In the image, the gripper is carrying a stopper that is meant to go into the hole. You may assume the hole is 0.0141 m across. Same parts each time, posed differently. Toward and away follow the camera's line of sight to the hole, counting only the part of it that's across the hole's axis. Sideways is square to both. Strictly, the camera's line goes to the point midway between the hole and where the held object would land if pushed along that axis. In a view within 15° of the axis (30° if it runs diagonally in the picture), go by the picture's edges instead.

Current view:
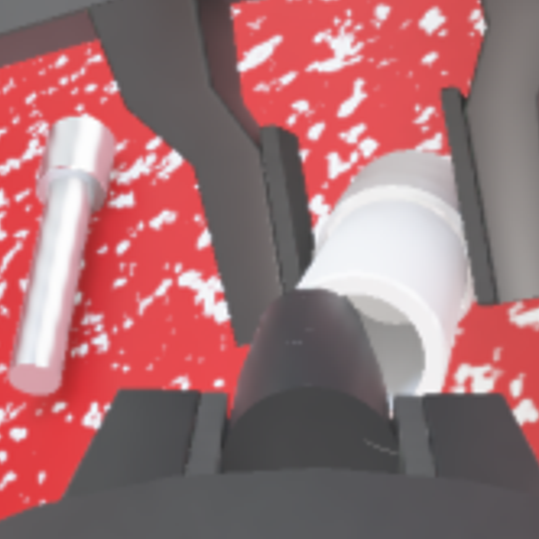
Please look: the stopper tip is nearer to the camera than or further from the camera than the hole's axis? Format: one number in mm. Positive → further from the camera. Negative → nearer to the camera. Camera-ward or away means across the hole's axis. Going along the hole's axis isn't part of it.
-1

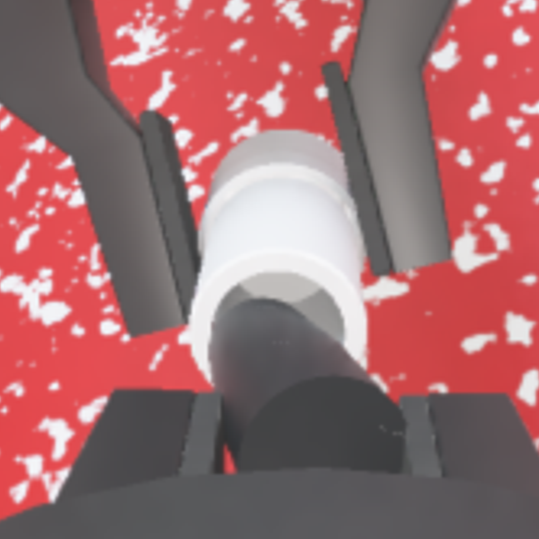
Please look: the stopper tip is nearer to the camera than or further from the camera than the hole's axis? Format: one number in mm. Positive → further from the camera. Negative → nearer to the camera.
1

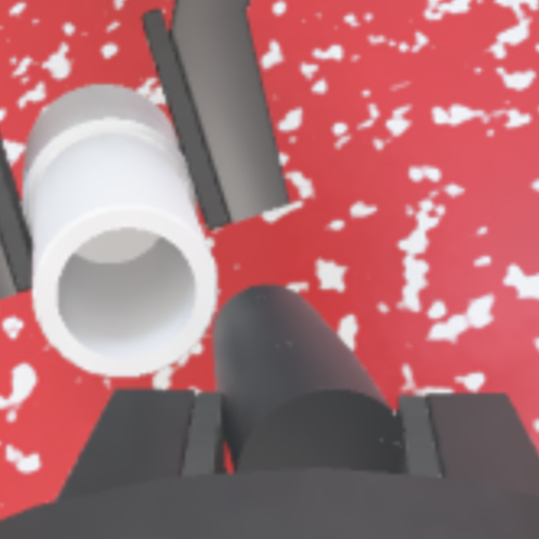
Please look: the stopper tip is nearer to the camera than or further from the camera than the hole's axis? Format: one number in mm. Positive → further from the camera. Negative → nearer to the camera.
9
